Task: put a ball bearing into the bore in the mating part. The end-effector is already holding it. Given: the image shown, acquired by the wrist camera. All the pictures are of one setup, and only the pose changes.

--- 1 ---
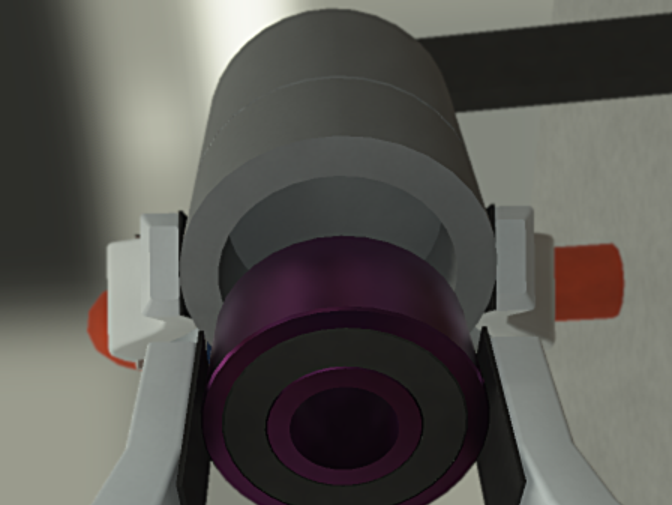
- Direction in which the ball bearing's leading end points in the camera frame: [0.02, -0.59, 0.81]
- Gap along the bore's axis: 11.7 mm

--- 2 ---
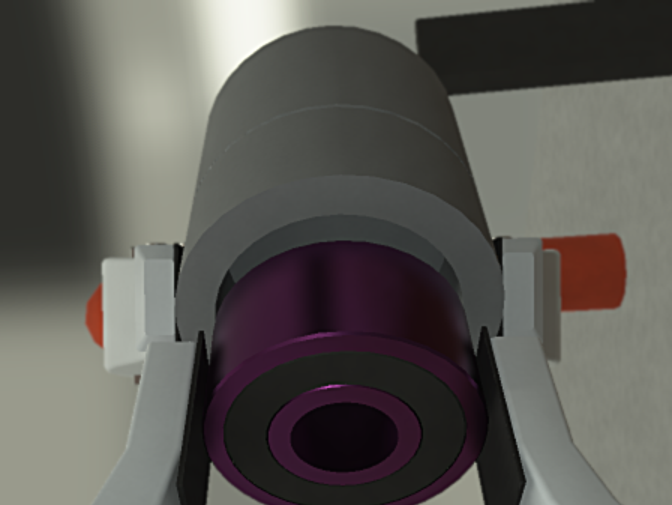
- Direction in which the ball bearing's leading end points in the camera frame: [0.01, -0.70, 0.72]
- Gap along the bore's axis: 5.2 mm
